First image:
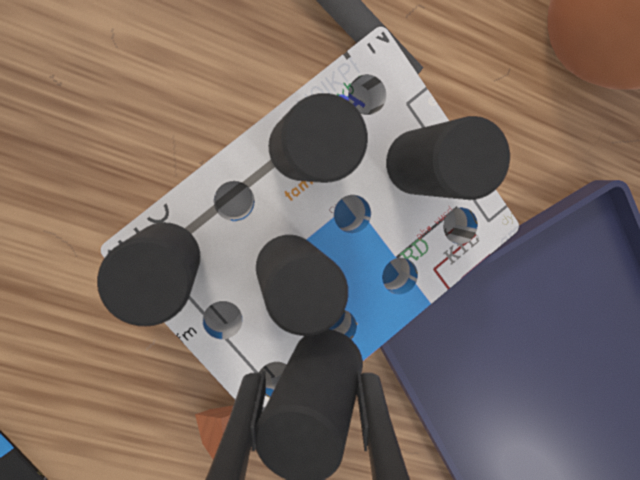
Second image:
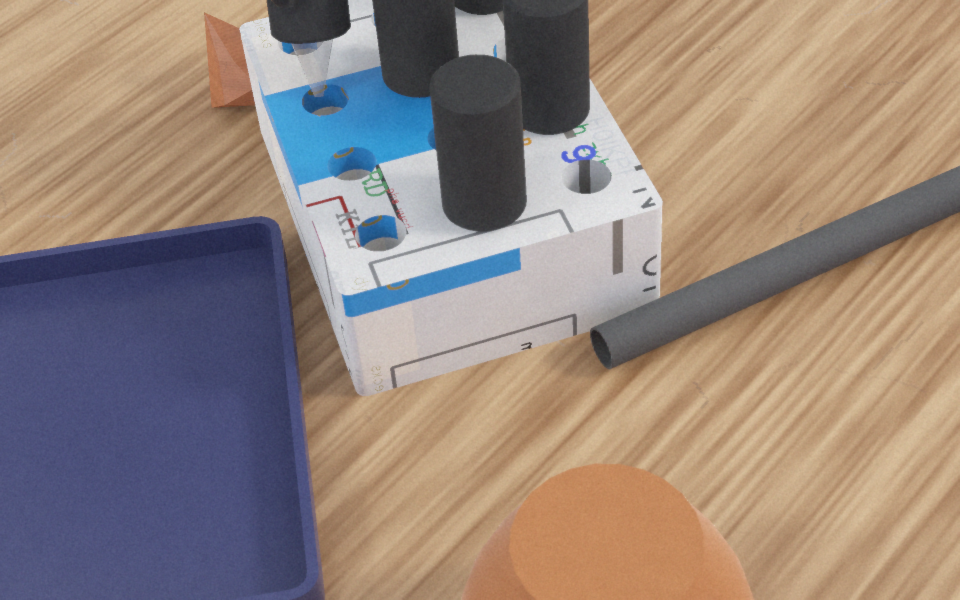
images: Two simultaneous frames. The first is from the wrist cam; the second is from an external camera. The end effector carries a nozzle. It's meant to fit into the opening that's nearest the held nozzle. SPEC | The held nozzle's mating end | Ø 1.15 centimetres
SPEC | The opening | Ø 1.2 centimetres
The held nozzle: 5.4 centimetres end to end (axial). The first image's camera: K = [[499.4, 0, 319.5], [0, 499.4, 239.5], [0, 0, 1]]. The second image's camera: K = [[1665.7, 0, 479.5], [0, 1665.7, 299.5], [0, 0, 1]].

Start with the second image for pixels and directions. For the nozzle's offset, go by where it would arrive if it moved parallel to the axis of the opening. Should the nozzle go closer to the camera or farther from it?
Closer
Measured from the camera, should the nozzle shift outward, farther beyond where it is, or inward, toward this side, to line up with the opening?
Inward
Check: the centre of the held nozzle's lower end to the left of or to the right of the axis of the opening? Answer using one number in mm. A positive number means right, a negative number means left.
-1.4
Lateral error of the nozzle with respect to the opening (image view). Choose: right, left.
Left
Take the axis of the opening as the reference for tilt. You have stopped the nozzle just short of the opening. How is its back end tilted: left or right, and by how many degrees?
Right, 3°
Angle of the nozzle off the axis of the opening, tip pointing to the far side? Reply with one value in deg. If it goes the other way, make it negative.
-23
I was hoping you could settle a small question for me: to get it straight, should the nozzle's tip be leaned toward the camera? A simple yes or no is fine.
No
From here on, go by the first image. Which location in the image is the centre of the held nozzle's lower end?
(337, 333)
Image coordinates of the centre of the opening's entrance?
(338, 327)
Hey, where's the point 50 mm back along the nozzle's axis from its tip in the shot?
(300, 436)
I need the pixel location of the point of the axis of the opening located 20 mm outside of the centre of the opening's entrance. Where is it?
(354, 348)
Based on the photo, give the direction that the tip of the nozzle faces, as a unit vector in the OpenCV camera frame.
[0.20, -0.28, 0.94]
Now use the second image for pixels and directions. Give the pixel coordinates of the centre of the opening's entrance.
(325, 99)
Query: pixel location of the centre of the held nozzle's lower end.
(318, 95)
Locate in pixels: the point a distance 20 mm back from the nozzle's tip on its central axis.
(309, 18)
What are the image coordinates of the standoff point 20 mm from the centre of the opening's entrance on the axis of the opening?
(314, 37)
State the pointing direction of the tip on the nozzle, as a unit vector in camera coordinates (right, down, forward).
[0.08, 0.91, 0.40]
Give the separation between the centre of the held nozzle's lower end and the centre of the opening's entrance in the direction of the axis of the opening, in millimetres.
0.6 mm
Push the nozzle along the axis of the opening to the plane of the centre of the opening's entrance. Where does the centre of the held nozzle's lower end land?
(319, 97)
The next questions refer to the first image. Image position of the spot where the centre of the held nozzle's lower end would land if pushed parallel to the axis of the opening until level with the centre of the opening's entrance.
(337, 333)
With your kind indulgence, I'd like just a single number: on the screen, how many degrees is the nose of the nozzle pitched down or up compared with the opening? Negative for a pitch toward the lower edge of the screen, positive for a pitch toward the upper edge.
+9°
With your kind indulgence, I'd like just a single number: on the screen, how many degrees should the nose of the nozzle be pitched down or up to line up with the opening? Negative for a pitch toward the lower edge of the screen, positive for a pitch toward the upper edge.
-9°
